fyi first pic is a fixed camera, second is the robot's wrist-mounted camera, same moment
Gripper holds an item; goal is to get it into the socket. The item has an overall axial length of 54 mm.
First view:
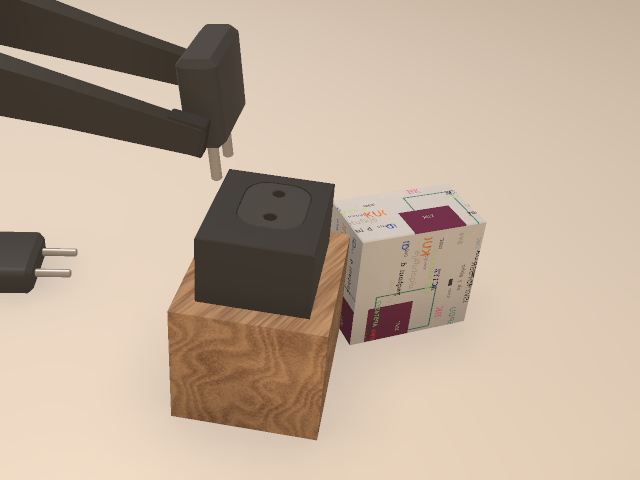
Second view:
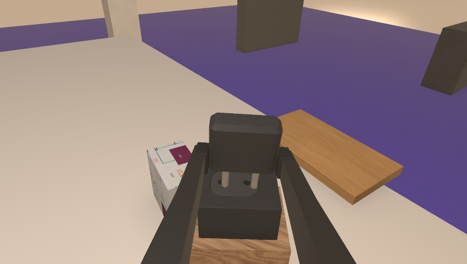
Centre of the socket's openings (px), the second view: [234, 182]
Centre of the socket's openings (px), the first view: [274, 204]
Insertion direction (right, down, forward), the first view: [-0.08, 0.82, 0.56]
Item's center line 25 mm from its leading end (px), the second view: [242, 158]
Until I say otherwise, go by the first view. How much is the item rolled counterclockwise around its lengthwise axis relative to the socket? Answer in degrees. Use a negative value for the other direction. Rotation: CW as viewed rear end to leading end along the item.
0.0
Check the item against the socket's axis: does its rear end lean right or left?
Left
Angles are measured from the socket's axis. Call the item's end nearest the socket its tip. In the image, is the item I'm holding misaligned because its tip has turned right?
Yes
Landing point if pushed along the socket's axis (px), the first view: [222, 201]
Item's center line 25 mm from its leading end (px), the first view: [216, 111]
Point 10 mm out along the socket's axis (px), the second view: [234, 171]
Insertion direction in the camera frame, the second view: [-0.03, 0.85, 0.53]
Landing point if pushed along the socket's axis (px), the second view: [238, 203]
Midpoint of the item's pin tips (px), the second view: [239, 185]
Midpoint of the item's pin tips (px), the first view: [222, 166]
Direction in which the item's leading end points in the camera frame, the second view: [-0.06, 0.78, 0.62]
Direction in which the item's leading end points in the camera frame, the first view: [0.04, 0.82, 0.58]
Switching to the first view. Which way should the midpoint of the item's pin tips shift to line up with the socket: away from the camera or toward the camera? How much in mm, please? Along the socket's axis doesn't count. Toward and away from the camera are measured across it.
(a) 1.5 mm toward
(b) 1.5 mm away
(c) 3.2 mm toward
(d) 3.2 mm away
a
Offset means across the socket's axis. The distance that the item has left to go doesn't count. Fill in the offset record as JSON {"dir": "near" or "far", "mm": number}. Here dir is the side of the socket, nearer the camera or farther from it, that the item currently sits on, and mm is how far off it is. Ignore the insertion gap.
{"dir": "far", "mm": 1.5}
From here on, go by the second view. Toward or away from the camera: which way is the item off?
Toward the camera
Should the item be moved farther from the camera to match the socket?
Yes
